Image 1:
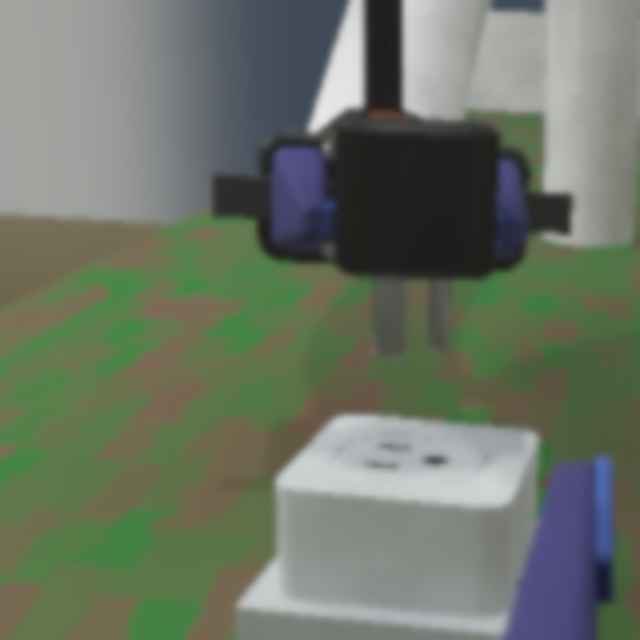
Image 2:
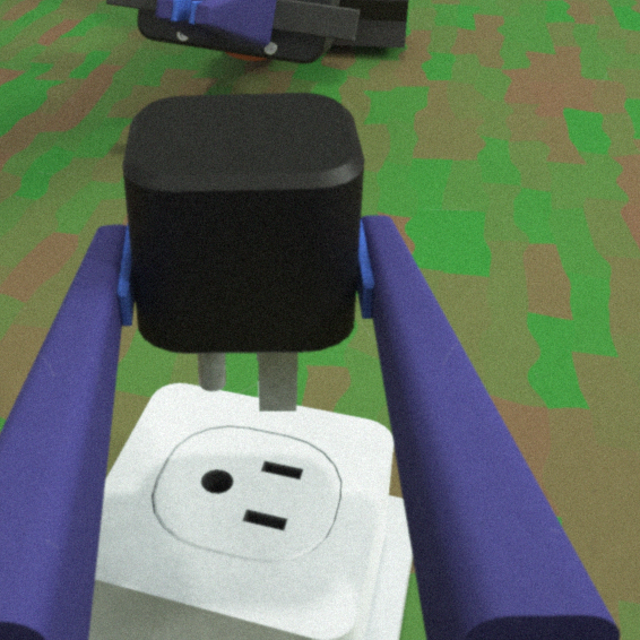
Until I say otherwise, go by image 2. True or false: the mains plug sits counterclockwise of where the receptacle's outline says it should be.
True.
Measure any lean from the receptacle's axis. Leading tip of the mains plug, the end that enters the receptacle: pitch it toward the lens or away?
Toward the lens
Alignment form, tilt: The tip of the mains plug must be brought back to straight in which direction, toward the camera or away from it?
The tip must be brought back 2.5° toward the camera.
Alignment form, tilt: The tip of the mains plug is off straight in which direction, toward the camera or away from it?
The tip is off straight by 2.5° away from the camera.
